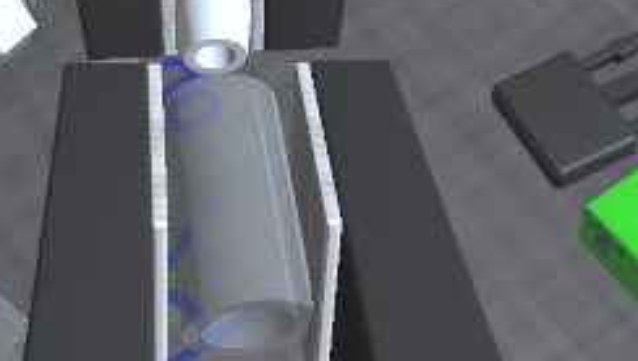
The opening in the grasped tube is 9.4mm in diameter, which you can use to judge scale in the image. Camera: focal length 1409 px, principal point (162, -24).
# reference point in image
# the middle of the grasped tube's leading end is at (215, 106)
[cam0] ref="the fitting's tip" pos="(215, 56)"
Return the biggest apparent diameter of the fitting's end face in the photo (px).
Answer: 64
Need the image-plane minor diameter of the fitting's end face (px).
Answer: 35
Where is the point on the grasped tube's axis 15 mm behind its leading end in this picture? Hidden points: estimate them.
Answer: (234, 230)
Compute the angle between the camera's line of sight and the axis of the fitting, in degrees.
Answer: 56.3
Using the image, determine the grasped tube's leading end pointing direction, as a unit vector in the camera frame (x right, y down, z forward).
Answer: [-0.11, -0.79, 0.60]
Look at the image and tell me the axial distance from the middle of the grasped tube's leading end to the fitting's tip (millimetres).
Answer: 4.6
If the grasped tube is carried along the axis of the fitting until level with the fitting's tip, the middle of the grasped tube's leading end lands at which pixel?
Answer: (212, 70)
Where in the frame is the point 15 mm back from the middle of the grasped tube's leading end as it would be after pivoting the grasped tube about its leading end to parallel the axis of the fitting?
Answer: (224, 231)
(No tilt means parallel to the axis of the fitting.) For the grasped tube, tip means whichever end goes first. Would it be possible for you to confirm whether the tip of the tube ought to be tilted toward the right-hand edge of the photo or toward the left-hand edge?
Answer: It ought to be tilted toward the right-hand edge.
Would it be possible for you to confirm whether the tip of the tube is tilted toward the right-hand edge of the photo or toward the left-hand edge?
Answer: It is tilted toward the left-hand edge.
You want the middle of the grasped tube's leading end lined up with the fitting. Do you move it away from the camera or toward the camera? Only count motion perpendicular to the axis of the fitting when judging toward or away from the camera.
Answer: toward
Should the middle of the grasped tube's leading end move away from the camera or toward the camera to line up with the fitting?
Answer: toward
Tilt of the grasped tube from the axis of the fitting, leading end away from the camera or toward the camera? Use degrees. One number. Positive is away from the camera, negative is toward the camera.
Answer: -0.4
